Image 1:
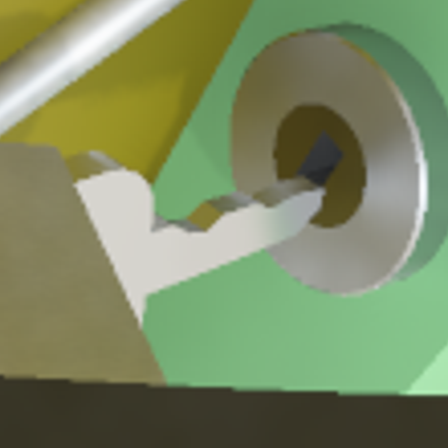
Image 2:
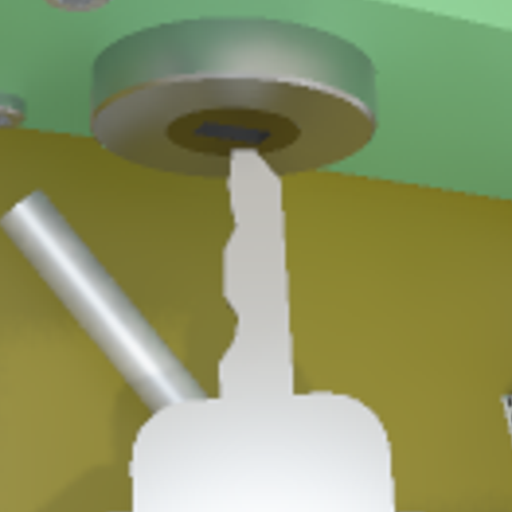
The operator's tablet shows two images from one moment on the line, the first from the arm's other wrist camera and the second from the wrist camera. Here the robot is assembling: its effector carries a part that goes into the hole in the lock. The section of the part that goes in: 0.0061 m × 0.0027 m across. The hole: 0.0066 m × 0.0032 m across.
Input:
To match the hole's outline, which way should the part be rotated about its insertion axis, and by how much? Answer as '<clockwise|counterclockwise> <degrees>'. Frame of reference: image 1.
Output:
clockwise 23

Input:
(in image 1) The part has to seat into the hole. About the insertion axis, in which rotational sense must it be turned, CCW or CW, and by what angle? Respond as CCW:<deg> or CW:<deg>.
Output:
CW:23
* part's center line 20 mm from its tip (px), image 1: (149, 253)
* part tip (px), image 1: (312, 191)
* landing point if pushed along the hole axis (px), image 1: (334, 184)
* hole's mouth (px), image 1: (318, 165)
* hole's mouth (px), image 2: (232, 132)
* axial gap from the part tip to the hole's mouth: 0.31 cm

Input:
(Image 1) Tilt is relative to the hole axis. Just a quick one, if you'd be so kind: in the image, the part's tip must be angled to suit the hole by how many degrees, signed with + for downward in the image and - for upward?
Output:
+3°

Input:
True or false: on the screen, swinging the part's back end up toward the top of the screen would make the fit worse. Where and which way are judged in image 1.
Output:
False

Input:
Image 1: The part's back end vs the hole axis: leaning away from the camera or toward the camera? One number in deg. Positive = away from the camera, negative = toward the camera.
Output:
1

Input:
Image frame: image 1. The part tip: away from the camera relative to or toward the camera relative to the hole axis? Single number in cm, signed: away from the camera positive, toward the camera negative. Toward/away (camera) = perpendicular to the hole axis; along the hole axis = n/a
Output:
-0.13

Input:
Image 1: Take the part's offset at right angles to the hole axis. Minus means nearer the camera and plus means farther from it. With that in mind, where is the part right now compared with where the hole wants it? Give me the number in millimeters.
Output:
-1.3 mm

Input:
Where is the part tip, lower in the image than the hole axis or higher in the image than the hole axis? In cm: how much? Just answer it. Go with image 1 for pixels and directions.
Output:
lower, 0.21 cm

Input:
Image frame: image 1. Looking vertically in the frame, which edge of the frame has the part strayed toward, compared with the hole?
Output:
The bottom edge
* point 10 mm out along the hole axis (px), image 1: (243, 186)
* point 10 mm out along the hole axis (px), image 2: (232, 239)
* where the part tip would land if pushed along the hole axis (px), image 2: (243, 123)
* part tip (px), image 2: (243, 156)
